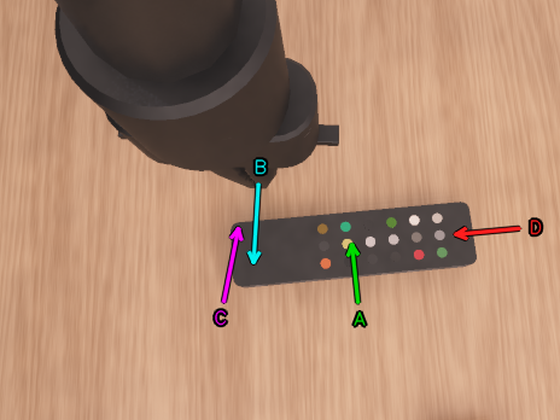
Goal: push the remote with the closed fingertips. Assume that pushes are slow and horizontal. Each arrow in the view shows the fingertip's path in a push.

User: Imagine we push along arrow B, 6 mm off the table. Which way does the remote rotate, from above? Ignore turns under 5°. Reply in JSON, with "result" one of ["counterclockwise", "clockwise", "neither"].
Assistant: {"result": "counterclockwise"}
